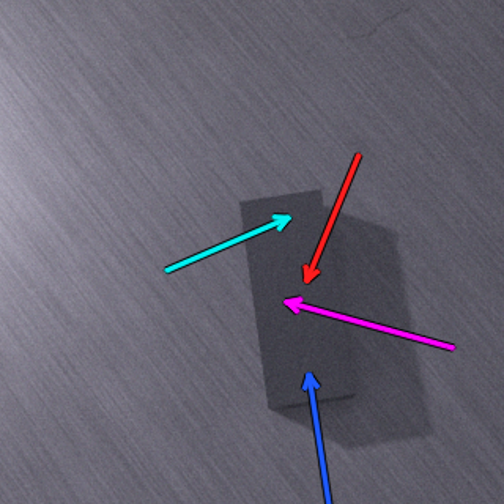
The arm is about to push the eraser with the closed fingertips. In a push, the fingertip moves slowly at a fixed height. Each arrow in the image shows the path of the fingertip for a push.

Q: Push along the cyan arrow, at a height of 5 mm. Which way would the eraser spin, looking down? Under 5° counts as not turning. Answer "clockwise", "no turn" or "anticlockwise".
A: clockwise
